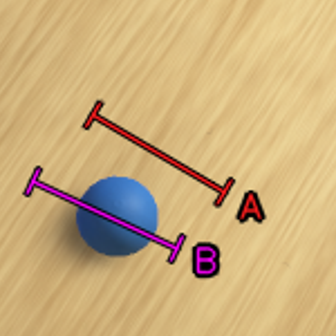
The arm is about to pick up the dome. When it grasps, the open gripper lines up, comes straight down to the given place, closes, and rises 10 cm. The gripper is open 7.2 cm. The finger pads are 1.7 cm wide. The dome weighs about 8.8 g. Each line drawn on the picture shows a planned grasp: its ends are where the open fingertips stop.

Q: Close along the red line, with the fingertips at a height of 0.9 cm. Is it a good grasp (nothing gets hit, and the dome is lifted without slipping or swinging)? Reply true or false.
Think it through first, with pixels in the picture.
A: Open fingertips: (93, 115) and (224, 192)
Way in: clear.
Between the pads: nothing. They close 0.9 cm to the side of it.
Answer: false
